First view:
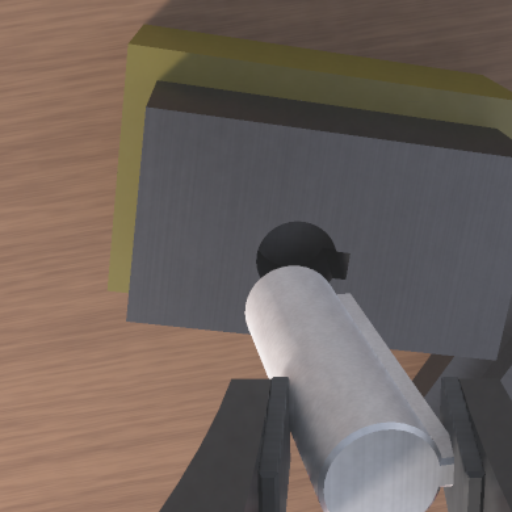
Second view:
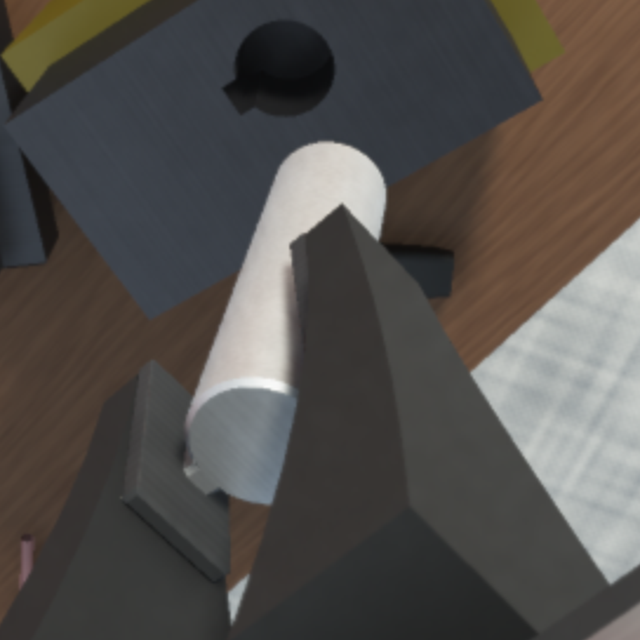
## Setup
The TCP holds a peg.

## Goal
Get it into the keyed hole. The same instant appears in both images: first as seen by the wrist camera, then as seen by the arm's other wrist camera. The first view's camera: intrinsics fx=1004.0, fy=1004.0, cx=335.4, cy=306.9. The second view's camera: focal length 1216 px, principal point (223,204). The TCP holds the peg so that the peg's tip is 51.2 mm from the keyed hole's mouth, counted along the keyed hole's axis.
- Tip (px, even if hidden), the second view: (330,191)
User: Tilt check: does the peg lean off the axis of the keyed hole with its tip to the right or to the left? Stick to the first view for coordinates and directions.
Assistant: Left
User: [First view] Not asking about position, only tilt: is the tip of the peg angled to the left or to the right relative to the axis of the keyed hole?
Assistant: Left
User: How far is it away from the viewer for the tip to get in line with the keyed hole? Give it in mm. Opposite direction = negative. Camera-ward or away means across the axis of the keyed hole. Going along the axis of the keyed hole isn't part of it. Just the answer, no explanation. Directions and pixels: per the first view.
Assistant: 9
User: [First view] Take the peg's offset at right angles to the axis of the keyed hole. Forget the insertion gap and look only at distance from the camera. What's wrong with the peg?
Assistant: Too close to the camera.
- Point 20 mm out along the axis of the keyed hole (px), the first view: (303,290)
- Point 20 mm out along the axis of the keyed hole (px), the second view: (279,103)
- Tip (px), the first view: (290,308)
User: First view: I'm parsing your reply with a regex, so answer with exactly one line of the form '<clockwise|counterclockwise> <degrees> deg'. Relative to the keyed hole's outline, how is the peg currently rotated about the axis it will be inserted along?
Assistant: counterclockwise 9 deg
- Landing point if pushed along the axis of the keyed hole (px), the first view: (275,227)
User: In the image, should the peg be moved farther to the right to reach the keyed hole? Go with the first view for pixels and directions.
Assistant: Yes
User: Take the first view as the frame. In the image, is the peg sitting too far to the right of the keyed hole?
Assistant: No
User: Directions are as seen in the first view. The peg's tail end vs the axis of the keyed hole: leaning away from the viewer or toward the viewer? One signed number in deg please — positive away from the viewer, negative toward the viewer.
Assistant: 3
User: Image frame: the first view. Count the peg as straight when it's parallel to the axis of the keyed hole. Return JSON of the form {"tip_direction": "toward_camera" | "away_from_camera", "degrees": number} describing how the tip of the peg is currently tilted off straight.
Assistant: {"tip_direction": "toward_camera", "degrees": 3}
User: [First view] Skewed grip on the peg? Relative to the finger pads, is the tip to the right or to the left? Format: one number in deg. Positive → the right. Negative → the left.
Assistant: -14
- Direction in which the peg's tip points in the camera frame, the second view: [0.20, -0.45, 0.87]
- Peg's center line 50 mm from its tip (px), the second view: (274,394)
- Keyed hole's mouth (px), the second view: (284,69)
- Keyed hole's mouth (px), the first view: (297,260)
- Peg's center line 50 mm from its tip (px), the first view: (363,447)
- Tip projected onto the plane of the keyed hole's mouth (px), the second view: (332,84)
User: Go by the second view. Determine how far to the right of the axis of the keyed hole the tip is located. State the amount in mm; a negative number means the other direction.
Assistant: 9
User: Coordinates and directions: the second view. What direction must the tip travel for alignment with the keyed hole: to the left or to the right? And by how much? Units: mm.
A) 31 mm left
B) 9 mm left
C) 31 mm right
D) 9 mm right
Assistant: B
